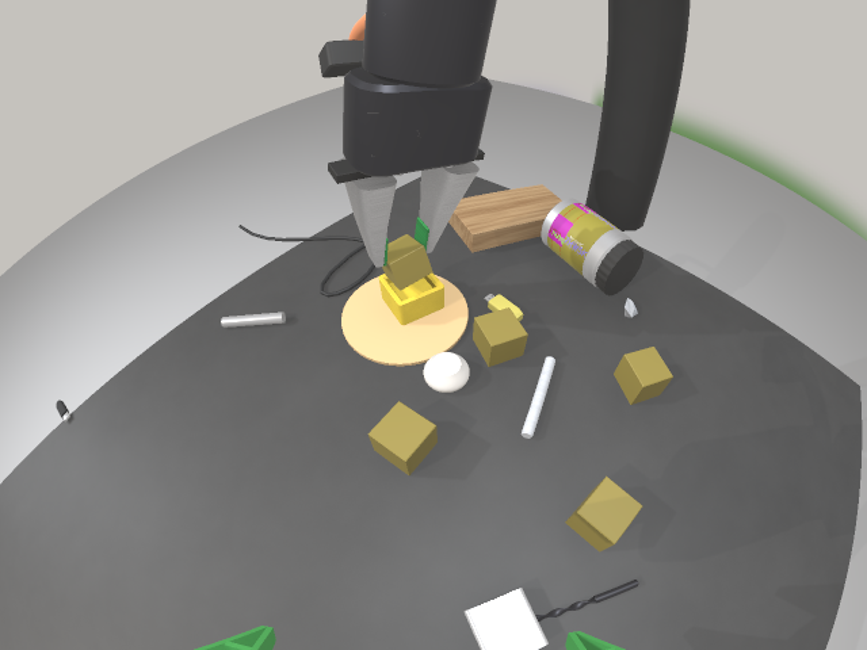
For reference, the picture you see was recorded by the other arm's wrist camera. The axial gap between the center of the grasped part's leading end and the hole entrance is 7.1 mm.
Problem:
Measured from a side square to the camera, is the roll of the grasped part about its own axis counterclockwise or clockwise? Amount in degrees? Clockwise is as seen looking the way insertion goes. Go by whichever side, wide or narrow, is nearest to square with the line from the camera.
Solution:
Counterclockwise, 14.3 degrees
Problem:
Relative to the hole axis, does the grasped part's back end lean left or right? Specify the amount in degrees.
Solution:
Left, 13.4 degrees
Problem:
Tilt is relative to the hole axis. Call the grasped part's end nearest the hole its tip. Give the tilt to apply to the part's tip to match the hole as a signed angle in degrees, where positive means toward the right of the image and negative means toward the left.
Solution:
-13.4°
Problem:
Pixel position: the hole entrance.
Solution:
(410, 281)
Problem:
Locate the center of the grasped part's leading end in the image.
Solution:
(408, 274)
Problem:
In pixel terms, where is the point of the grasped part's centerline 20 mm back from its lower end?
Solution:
(400, 253)
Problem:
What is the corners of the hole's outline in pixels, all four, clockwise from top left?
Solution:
(385, 277), (418, 264), (436, 285), (402, 299)
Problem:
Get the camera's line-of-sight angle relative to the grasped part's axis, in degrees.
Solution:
57.5 degrees
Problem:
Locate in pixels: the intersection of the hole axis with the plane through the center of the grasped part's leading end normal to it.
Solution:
(410, 274)
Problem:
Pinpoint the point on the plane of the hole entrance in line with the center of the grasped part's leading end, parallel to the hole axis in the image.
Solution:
(409, 281)
